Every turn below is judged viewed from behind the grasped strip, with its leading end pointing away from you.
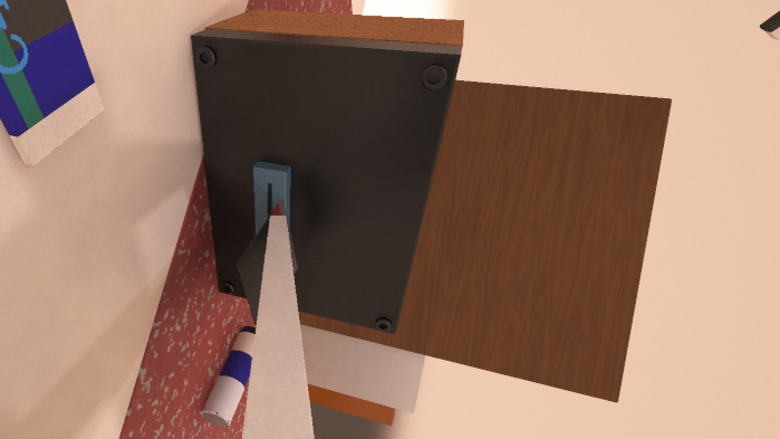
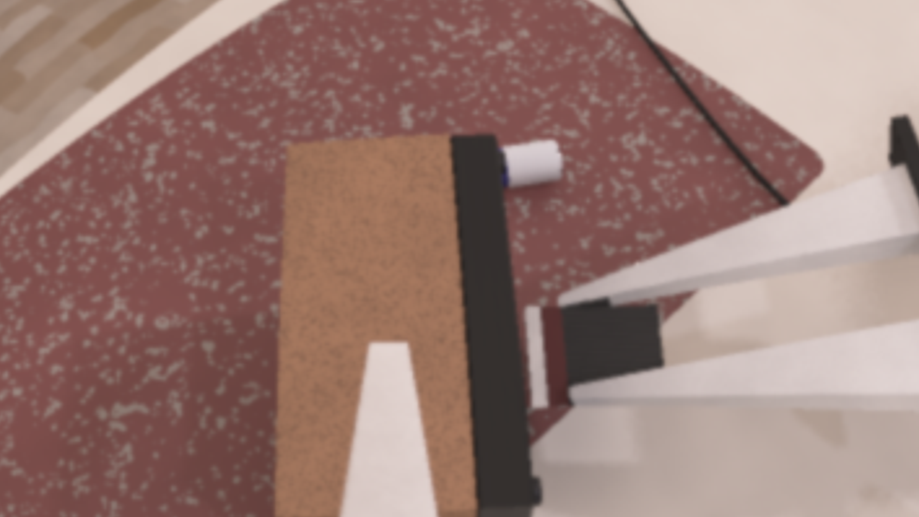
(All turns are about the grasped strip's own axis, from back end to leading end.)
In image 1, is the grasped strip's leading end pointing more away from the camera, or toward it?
away

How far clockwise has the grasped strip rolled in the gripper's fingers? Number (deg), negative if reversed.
-12

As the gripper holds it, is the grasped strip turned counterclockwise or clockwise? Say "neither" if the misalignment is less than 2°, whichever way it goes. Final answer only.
counterclockwise
